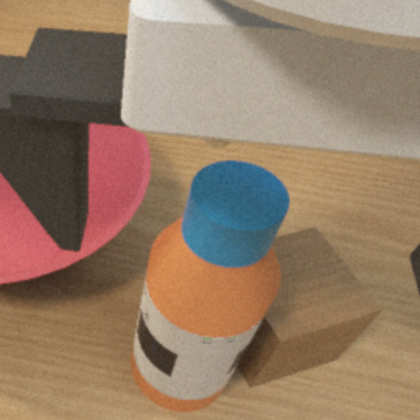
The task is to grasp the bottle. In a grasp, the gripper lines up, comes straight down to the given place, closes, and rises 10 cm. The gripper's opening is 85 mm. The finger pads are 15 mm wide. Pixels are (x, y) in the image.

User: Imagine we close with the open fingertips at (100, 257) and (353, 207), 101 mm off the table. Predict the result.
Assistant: It's held firmly, and lifts cleanly.
